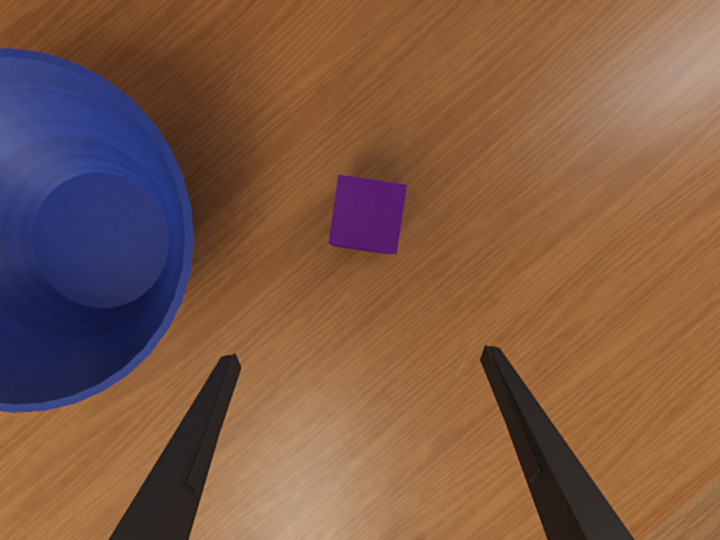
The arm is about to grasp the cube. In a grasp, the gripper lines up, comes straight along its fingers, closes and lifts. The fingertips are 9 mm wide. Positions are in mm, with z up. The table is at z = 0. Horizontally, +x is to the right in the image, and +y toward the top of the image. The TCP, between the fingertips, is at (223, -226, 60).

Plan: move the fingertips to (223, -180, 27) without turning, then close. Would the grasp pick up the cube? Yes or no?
Yes

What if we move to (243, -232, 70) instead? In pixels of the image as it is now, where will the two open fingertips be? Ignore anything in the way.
(286, 389) and (550, 380)

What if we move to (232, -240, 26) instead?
(286, 365) and (472, 359)

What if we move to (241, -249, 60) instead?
(287, 421) and (528, 413)
